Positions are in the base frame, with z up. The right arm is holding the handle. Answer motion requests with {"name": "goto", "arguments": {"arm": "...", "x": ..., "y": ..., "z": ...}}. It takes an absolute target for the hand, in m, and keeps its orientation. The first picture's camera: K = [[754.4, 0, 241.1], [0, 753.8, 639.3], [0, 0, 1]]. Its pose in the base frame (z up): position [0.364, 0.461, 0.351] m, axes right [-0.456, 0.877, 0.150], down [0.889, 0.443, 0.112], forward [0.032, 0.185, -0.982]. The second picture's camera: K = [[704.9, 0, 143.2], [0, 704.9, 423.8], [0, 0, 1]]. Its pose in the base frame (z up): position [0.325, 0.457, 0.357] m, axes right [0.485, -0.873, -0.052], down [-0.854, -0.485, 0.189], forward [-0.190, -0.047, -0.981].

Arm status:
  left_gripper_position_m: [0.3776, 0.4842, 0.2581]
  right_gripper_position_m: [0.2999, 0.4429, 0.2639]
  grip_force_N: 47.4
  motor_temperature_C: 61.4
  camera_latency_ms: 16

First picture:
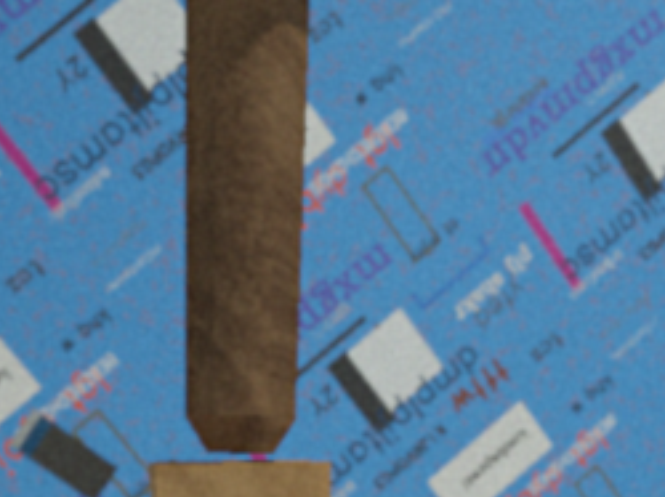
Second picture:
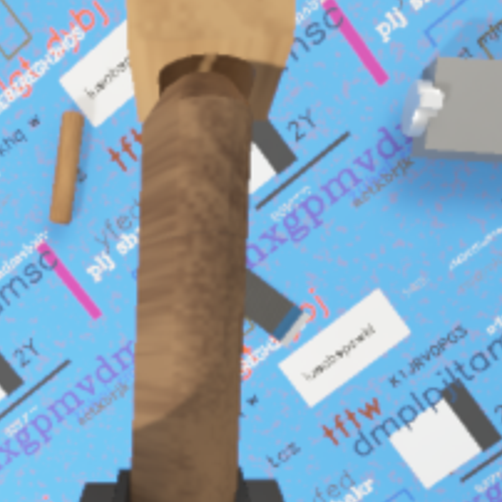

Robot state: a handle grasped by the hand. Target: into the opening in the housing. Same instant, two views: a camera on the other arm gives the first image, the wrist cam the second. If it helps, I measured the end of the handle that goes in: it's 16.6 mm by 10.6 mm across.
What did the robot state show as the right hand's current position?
[0.2999, 0.4429, 0.2639]

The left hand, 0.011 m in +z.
{"name": "goto", "arguments": {"arm": "left", "x": 0.3776, "y": 0.4842, "z": 0.2691}}
